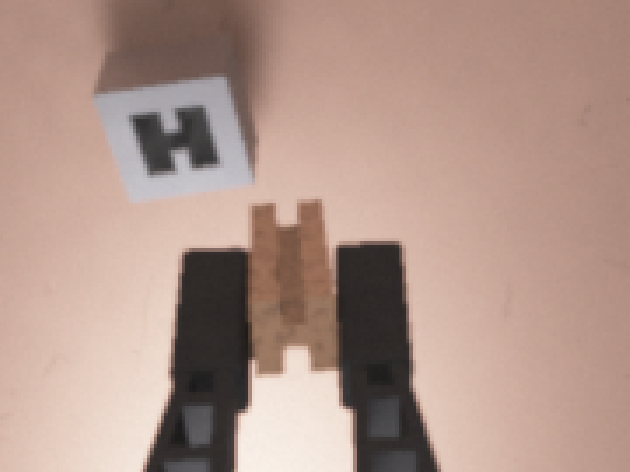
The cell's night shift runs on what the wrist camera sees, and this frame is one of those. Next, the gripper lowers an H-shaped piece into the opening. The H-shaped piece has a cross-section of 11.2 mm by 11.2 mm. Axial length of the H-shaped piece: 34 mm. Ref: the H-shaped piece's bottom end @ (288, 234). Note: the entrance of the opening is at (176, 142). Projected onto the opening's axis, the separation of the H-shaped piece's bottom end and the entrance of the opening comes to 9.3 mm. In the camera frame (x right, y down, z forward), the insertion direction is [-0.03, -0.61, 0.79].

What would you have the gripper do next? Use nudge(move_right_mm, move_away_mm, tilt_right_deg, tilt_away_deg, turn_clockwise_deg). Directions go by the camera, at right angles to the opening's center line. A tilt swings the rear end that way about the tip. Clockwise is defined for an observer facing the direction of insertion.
nudge(-19.4, -8.9, -1, 15, -7)

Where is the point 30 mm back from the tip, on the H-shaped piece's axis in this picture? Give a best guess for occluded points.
(294, 322)

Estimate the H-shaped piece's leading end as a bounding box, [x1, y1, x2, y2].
[251, 199, 325, 268]

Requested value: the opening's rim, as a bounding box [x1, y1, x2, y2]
[133, 106, 217, 175]

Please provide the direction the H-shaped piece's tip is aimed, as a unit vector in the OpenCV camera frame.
[-0.08, -0.39, 0.92]

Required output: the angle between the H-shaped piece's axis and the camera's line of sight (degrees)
23°

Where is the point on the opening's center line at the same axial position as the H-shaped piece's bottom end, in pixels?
(169, 175)

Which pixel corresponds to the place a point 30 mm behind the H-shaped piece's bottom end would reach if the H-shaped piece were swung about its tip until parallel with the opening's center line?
(283, 369)

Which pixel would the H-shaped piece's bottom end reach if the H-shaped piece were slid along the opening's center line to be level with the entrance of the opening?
(290, 199)

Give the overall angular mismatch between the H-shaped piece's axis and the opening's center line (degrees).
15°
